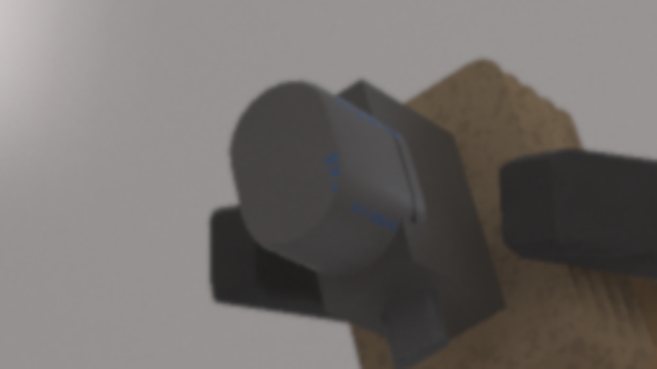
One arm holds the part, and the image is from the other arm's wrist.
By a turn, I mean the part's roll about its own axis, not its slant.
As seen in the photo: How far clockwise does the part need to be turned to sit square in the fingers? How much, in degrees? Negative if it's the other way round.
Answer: +22.4
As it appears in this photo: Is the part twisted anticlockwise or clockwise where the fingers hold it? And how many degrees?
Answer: anticlockwise, 22.4°
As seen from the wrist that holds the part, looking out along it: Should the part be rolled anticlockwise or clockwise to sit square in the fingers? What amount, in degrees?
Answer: anticlockwise, 22.4°
